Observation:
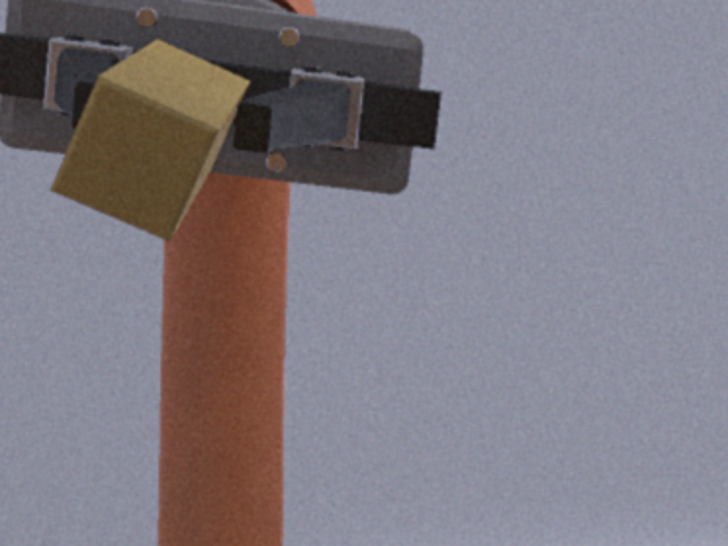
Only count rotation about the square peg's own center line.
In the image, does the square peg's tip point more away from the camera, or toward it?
toward

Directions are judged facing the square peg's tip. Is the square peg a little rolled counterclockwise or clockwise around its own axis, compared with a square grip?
clockwise

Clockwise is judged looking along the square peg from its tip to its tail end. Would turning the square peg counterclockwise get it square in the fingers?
yes

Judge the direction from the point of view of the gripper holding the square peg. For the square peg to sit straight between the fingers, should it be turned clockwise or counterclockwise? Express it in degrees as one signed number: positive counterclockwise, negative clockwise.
-18
